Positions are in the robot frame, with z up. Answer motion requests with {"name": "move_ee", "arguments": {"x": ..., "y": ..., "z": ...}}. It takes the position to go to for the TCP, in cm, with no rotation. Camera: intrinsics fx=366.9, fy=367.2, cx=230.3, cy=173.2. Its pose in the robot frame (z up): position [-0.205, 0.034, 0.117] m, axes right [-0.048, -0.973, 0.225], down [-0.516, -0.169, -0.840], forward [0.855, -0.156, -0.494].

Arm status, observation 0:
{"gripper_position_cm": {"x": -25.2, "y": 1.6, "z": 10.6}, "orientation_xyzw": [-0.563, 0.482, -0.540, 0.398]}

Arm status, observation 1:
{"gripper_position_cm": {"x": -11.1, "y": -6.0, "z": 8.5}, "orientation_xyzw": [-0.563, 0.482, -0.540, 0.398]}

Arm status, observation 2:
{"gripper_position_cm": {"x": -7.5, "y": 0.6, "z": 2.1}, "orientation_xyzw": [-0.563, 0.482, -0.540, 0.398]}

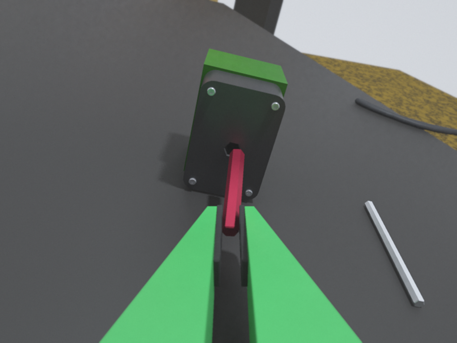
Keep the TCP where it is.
{"name": "move_ee", "arguments": {"x": -7.5, "y": 0.6, "z": 2.1}}

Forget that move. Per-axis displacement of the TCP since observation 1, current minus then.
{"x": 3.6, "y": 6.6, "z": -6.4}
